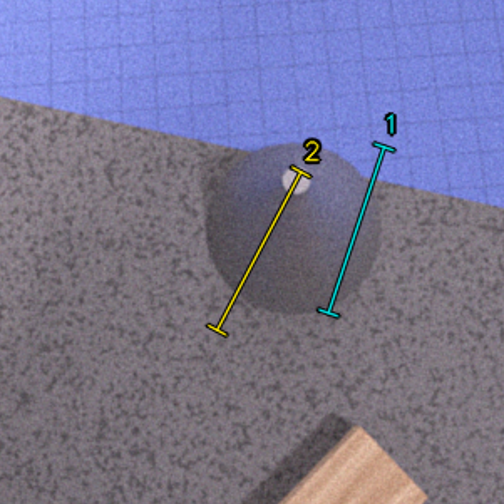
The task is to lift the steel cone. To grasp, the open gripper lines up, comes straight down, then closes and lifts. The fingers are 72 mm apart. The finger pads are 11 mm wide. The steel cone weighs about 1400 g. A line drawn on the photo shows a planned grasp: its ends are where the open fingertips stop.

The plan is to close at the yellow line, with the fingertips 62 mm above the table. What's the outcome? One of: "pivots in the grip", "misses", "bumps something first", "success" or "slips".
bumps something first
